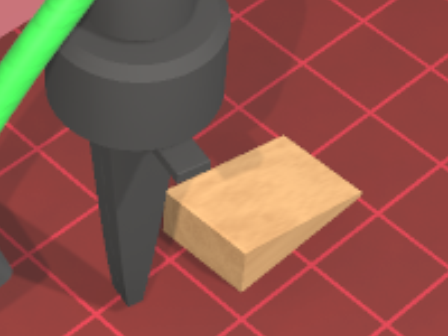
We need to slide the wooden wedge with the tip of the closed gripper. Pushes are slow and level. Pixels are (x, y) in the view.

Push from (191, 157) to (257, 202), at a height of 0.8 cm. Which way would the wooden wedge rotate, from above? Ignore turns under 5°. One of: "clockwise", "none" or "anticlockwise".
clockwise
